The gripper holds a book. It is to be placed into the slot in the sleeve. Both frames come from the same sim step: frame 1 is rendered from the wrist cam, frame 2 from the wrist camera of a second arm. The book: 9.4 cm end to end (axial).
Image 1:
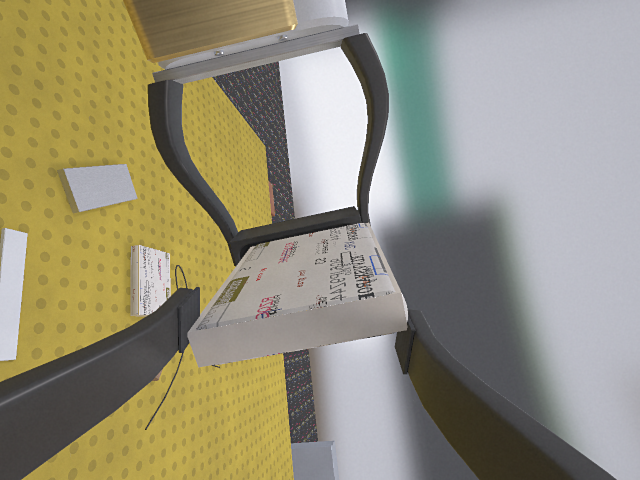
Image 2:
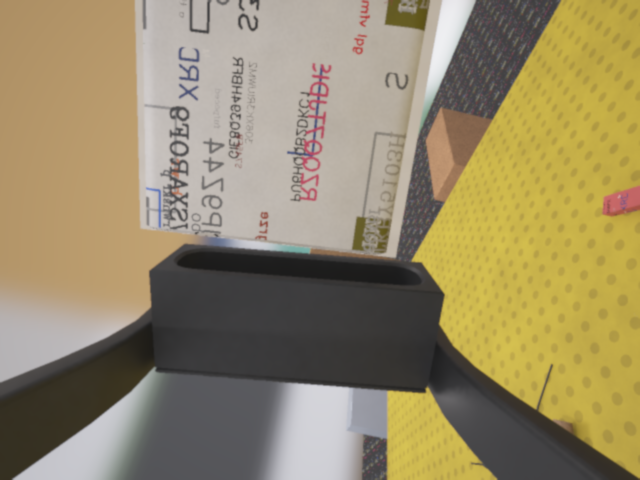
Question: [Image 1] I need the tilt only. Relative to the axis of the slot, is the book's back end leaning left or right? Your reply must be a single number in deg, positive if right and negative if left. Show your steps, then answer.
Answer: Leading end at (312, 245)
50 mm back along its center line: (306, 278)
If it were straight, that would be at (310, 276)
The difference has a component of 3.9 px left
At about 2.35 px/mm, that's 3.9 / 2.35 = 1.7 mm
Its back end leans asin(1.7 / 50) = 2° that way, so its leading end points right
Answer: -2
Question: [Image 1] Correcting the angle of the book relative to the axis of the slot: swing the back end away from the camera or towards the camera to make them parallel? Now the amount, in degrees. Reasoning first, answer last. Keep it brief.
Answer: Leading end at (312, 245)
50 mm back along its center line: (306, 278)
If it were straight, that would be at (310, 276)
The difference has a component of 2.4 px away from the camera
At about 2.22 px/mm, that's 2.4 / 2.22 = 1.1 mm
Its back end leans asin(1.1 / 50) = 1° that way, so its leading end points towards the camera
Answer: 1° towards
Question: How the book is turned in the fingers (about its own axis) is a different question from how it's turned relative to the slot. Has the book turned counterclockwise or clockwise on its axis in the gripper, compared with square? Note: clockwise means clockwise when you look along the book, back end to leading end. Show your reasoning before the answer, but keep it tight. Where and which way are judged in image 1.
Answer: Across its leading end, its midline runs from (254, 257) to (371, 233)
Square in the fingers, that would run from (252, 239) to (372, 251)
So it's rolled about 18° counterclockwise
Answer: Counterclockwise
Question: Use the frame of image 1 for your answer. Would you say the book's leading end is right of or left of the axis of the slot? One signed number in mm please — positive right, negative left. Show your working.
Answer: Leading end at (312, 245), slot at (298, 248)
Gap along the axis ≈ 8.6 mm
Pushed straight in, it lands at (312, 241)
Its miss has a component of 13.1 px right
Scale that way ≈ 1.71 px/mm
Offset = 13.1 / 1.71 = 7.7 mm
Answer: +7.7
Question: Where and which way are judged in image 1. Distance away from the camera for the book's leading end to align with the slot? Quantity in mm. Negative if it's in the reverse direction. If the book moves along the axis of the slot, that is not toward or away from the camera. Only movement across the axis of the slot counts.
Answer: +4.9
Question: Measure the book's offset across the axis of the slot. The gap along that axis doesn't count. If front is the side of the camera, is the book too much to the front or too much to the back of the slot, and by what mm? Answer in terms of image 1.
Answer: Too much to the front, 4.9 mm.
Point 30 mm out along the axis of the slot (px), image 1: (295, 264)
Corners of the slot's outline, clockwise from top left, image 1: (236, 247), (354, 221), (360, 249), (244, 273)
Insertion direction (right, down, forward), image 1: [-0.01, -0.25, 0.97]
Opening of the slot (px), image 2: (300, 265)
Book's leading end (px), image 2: (270, 236)
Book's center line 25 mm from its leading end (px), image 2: (277, 144)
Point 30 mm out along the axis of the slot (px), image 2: (307, 160)
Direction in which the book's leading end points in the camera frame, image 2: [-0.11, 0.95, 0.27]
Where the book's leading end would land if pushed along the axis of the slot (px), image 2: (269, 265)
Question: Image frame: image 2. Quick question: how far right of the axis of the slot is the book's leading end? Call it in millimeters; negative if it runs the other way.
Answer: -9.0
